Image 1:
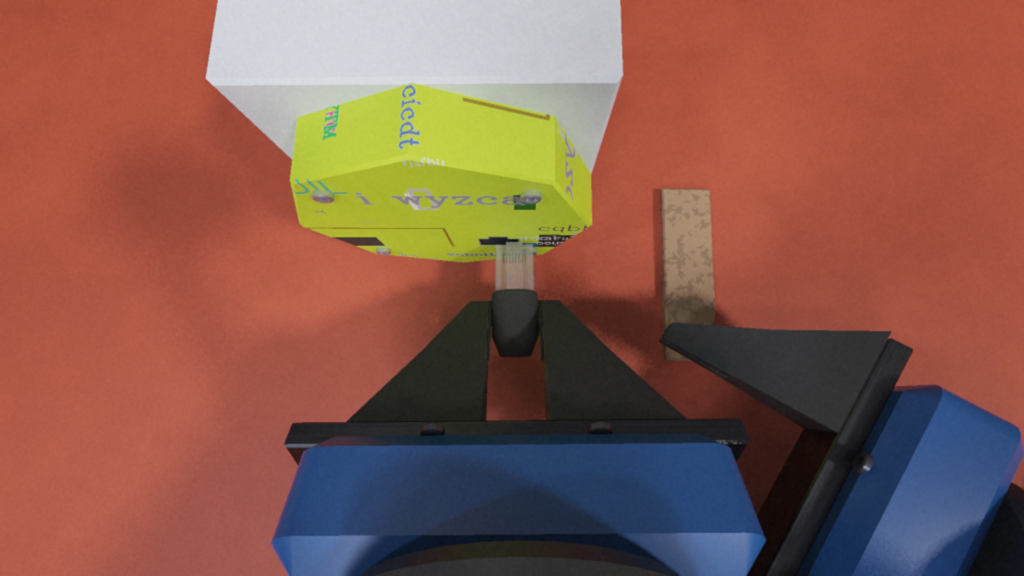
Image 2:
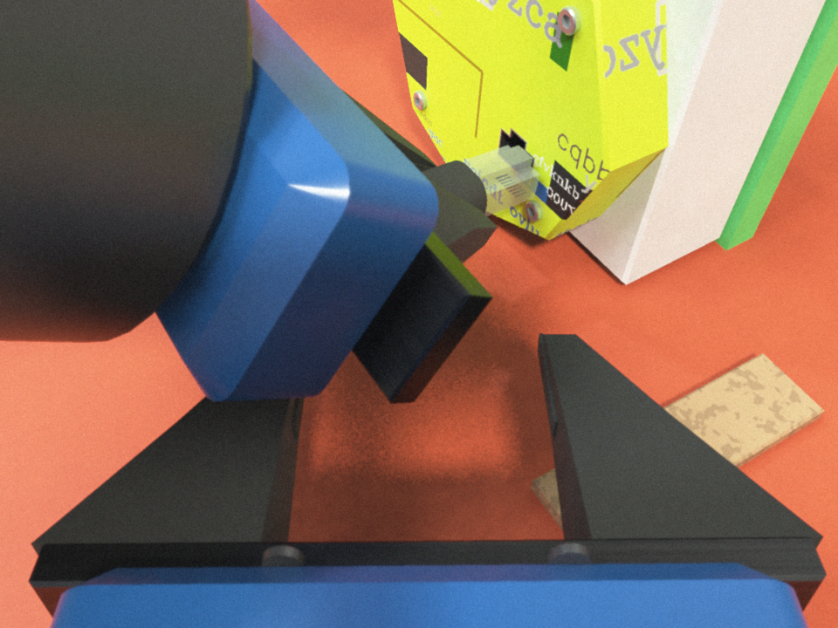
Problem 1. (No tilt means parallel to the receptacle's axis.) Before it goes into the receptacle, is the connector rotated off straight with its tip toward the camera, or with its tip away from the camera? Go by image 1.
It's rotated with its tip away from the camera.
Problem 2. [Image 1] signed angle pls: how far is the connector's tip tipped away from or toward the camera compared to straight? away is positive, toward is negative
+4°
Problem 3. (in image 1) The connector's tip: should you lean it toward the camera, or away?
toward
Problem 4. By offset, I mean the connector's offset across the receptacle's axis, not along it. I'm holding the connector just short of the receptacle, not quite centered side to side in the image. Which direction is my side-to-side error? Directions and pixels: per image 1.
Rightward.
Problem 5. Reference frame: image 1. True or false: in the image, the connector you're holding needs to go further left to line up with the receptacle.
True
